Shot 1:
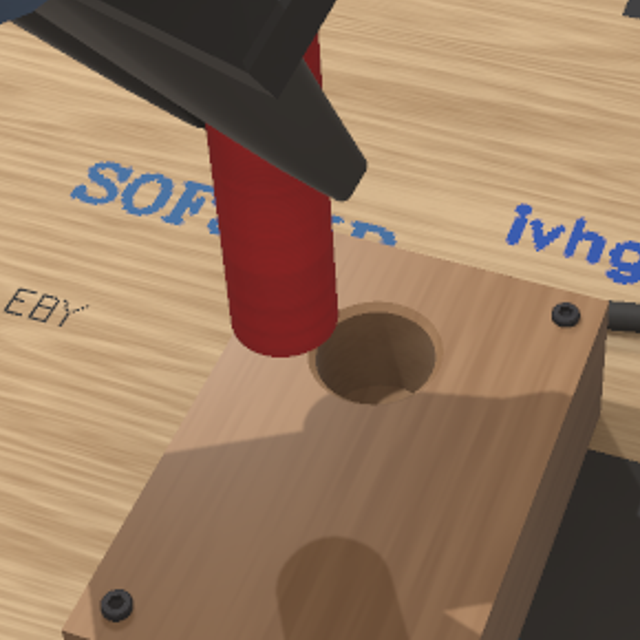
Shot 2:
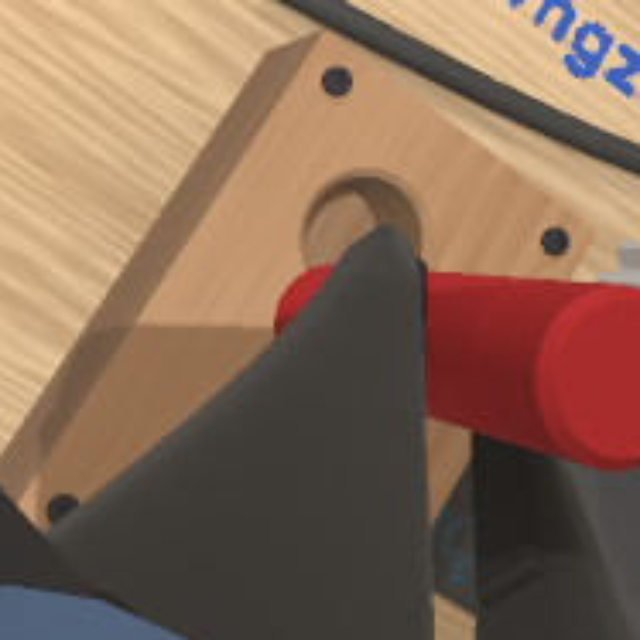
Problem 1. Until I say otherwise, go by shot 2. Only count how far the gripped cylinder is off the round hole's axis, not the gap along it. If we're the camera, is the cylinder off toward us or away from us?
toward us
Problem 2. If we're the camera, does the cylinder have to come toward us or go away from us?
away from us
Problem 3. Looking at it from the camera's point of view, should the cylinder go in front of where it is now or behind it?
behind
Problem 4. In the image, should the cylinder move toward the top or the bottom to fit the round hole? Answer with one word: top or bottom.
top
